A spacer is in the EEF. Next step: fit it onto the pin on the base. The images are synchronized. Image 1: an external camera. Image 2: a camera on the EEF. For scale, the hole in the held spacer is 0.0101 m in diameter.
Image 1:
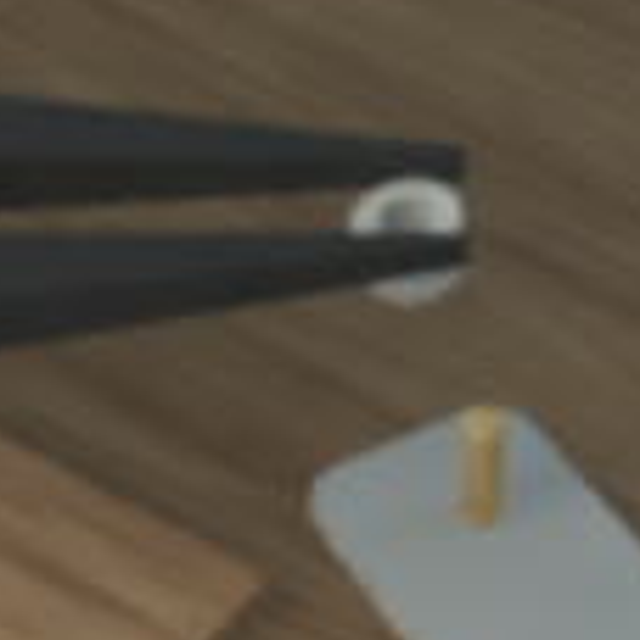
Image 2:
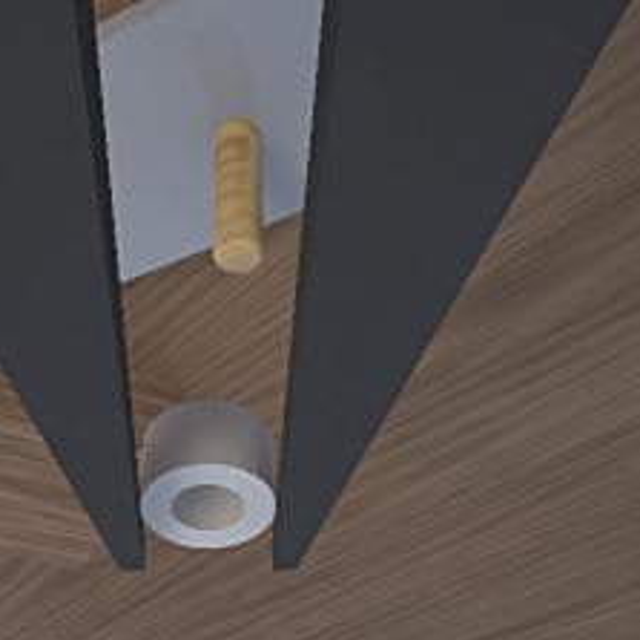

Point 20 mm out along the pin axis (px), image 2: (239, 365)
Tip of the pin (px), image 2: (239, 258)
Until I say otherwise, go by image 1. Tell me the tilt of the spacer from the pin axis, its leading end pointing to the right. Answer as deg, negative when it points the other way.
9.7
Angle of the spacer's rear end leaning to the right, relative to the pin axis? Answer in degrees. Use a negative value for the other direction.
-9.7
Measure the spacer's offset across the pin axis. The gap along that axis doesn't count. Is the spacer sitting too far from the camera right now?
No
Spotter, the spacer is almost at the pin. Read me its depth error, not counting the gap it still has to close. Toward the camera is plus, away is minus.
+5 mm
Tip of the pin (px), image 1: (483, 420)
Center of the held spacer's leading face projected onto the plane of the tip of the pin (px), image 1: (413, 439)
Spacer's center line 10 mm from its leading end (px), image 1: (406, 222)
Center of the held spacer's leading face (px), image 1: (415, 266)
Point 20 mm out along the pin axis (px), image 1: (487, 339)
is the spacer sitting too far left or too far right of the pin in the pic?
too far left
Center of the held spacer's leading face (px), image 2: (208, 444)
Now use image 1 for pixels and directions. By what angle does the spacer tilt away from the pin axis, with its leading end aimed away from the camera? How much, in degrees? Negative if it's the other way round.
0.4
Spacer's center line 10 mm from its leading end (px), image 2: (208, 502)
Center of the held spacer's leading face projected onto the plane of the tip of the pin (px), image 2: (208, 201)
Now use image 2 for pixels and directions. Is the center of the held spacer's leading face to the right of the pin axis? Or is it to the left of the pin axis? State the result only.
Left
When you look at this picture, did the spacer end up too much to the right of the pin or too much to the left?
left
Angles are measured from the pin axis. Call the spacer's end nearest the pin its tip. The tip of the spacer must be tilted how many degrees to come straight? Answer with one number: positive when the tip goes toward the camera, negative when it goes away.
+9.7°
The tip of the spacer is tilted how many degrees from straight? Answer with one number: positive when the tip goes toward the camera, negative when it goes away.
-9.7°
